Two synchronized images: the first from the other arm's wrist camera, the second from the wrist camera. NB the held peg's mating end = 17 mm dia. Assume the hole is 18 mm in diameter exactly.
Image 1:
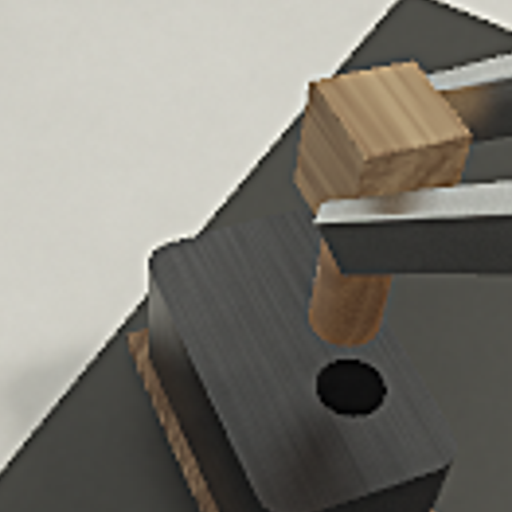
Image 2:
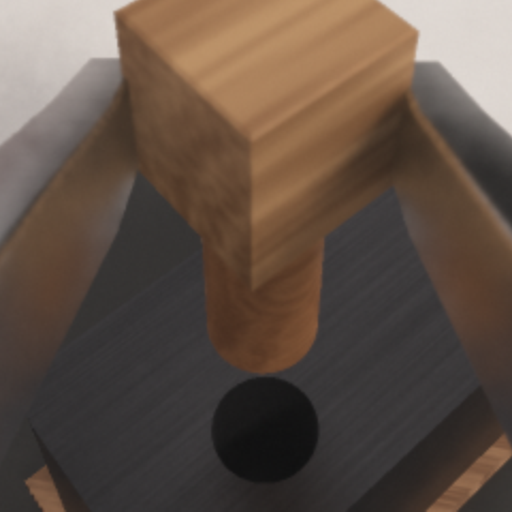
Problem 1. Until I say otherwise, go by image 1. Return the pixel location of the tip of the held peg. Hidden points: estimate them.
[343, 324]
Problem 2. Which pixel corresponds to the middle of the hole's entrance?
[351, 387]
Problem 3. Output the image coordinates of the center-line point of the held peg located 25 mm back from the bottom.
[359, 251]
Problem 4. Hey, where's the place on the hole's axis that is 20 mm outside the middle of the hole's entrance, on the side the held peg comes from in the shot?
[362, 339]
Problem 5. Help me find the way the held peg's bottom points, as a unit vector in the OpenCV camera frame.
[-0.07, 0.62, 0.78]
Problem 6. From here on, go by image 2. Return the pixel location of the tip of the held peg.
[262, 327]
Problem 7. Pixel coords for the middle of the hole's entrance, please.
[265, 428]
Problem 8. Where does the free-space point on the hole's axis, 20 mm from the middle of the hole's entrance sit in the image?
[261, 370]
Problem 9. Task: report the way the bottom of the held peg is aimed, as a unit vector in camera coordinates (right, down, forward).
[0.00, 0.73, 0.69]
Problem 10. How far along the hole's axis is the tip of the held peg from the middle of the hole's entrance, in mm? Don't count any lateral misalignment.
23 mm
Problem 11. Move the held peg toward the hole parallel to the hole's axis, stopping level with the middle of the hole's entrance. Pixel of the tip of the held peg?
[265, 397]
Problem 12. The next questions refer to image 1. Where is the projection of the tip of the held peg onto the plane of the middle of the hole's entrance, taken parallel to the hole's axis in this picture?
[331, 381]
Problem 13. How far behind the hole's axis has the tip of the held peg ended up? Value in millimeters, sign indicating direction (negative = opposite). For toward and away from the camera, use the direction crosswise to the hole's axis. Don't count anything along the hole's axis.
+1
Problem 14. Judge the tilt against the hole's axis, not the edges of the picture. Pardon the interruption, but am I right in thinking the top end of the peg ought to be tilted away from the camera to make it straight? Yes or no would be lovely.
No
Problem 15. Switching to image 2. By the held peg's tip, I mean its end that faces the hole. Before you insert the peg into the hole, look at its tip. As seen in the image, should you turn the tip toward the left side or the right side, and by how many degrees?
The right side, 2 degrees
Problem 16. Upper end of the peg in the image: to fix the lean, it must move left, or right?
left
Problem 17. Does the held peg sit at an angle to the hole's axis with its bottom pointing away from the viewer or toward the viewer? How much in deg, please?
0 deg
